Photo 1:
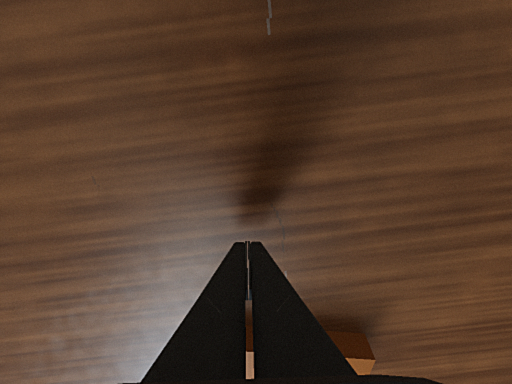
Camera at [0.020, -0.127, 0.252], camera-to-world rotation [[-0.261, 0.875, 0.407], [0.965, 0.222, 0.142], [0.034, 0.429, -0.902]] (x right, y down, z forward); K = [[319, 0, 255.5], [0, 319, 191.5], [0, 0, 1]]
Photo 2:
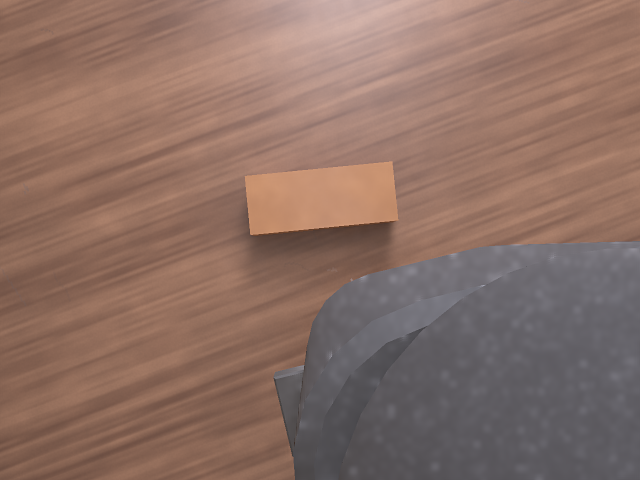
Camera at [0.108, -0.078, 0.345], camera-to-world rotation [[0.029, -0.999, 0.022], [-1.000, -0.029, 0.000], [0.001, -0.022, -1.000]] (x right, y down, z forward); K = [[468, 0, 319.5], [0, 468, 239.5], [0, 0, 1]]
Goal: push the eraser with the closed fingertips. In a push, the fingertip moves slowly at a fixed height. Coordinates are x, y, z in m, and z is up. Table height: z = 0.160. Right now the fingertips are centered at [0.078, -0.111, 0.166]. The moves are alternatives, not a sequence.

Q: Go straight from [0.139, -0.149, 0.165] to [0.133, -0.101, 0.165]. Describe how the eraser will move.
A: It slides along with almost no turn.

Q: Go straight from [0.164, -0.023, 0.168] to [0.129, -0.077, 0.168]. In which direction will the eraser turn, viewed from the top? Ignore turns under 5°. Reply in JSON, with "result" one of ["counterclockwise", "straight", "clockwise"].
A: {"result": "counterclockwise"}

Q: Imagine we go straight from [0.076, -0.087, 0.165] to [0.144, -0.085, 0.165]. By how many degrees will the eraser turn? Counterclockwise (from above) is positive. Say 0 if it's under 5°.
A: 45
